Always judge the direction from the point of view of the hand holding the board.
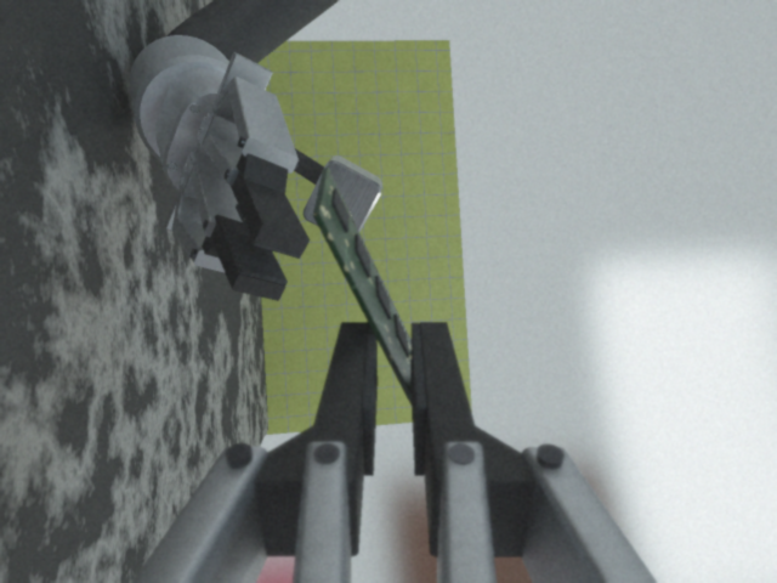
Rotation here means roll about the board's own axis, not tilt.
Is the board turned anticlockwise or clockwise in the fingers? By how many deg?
Anticlockwise, 22.4°

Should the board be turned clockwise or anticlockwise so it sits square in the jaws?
Clockwise
